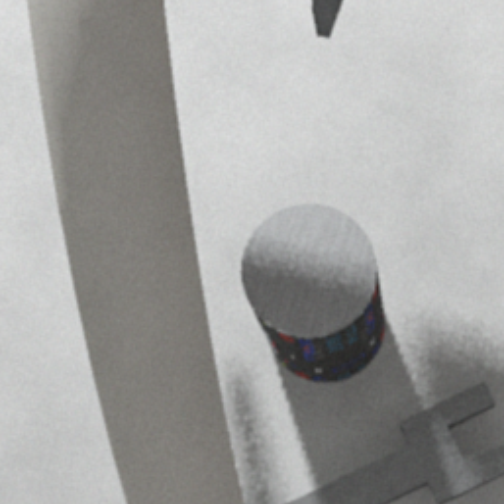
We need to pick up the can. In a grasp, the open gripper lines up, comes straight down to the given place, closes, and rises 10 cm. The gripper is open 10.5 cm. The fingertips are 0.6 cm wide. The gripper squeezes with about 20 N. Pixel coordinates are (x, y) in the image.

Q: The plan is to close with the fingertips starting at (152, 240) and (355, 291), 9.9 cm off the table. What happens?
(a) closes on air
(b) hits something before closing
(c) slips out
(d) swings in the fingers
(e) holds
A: b
